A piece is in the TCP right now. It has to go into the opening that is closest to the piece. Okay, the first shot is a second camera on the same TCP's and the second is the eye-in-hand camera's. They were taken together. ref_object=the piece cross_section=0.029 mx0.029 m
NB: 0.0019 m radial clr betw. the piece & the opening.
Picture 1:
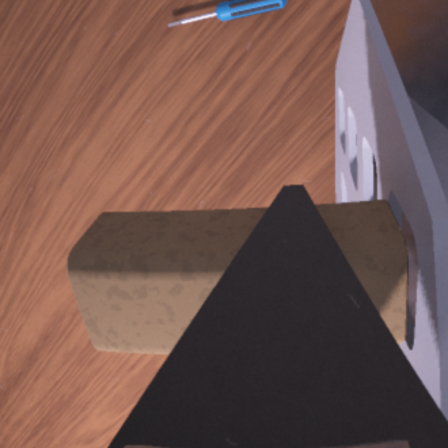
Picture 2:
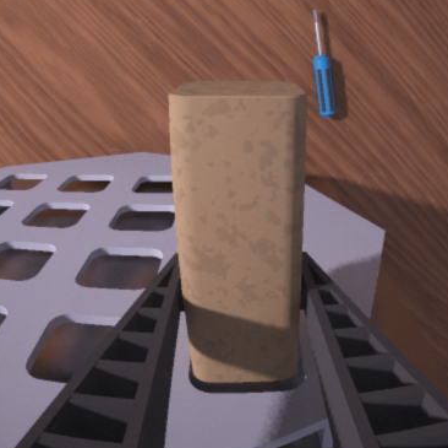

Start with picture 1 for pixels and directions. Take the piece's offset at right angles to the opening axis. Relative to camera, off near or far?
Far
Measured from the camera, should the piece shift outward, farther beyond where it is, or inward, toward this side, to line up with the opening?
Inward
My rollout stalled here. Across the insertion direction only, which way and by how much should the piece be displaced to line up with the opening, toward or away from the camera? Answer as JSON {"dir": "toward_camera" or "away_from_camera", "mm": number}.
{"dir": "toward_camera", "mm": 1.1}
